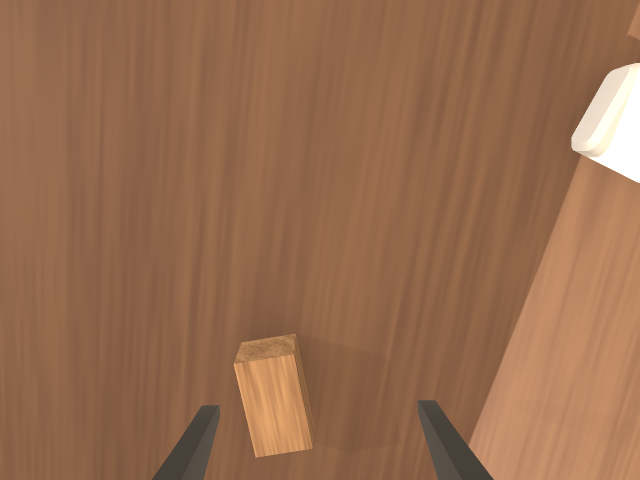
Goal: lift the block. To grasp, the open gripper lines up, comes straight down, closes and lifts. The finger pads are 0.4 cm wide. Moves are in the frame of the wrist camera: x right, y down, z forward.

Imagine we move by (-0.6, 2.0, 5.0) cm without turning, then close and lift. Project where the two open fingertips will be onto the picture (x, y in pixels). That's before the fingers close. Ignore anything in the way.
(232, 410) and (377, 407)

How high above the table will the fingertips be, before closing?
1.0 cm

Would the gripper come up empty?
No.

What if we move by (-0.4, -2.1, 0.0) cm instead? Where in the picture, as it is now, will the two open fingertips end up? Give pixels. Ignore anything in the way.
(206, 339) and (403, 335)

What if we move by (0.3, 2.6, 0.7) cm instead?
(234, 479) and (421, 474)
